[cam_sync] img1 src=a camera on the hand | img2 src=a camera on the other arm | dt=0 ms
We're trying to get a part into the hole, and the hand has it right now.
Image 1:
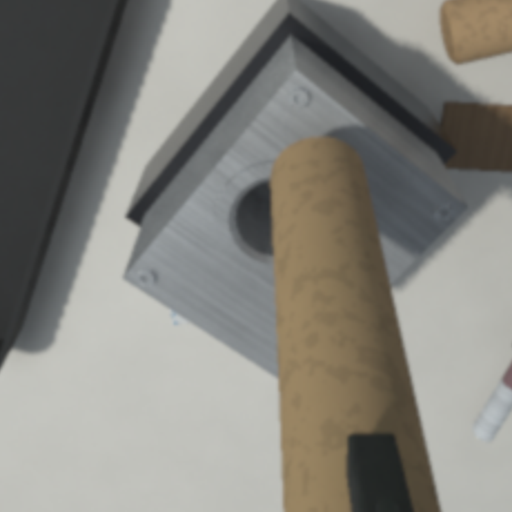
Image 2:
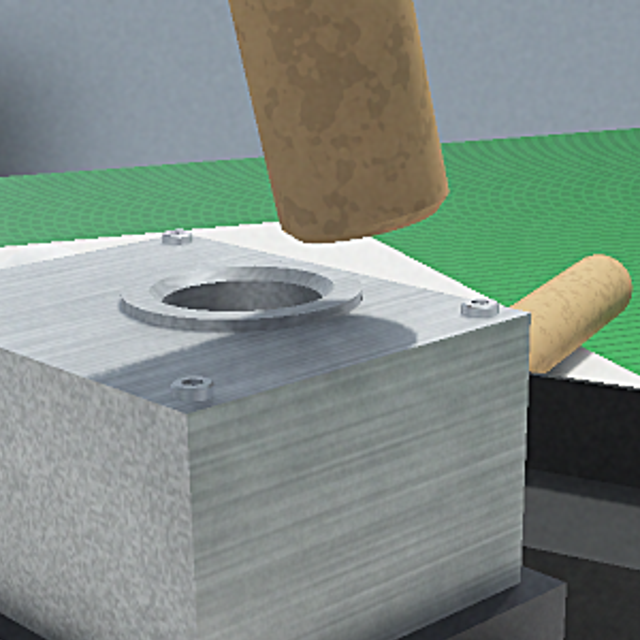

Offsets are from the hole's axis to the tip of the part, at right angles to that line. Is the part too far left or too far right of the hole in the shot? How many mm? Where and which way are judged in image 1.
Right, 12.4 mm

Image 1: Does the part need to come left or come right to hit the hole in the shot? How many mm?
Left, 12.4 mm

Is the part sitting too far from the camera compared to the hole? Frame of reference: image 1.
No

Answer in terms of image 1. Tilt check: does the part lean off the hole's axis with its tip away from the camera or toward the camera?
toward

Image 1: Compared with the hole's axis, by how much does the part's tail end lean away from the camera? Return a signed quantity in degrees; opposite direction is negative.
12
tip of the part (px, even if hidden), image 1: [317, 172]
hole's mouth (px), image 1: [277, 221]
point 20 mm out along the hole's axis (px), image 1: [278, 254]
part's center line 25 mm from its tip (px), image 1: [324, 230]
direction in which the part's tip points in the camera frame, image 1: [-0.03, -0.59, 0.80]
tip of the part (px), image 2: [367, 222]
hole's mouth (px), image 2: [241, 287]
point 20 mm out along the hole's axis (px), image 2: [237, 160]
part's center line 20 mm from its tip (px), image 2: [338, 86]
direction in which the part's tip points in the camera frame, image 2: [0.22, 0.91, 0.36]
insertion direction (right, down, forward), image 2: [0.02, 0.93, 0.38]
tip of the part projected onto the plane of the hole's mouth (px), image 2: [367, 307]
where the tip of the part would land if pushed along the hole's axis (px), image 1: [314, 155]
